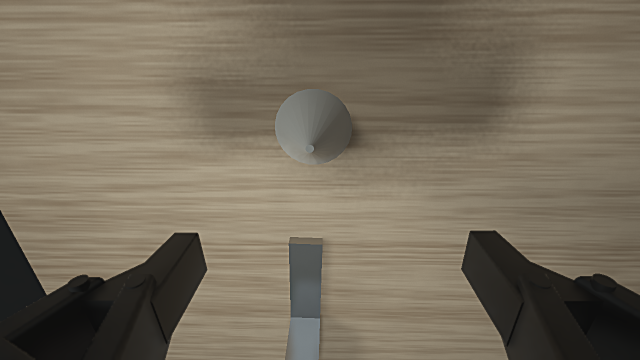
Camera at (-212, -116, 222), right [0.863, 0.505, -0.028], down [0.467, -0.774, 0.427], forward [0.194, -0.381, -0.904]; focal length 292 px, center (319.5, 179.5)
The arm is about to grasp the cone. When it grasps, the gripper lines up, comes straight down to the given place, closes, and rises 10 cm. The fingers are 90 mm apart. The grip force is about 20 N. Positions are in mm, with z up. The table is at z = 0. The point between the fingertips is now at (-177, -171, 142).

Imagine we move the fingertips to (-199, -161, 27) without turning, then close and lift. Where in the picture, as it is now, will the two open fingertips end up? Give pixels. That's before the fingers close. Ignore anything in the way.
(243, 118) and (377, 115)

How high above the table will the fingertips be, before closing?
27 mm

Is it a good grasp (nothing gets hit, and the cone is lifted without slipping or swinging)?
No

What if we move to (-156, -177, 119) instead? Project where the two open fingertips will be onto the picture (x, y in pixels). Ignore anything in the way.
(263, 248) and (470, 247)

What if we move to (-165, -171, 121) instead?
(248, 231) and (465, 230)

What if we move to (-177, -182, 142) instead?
(192, 272) and (443, 271)
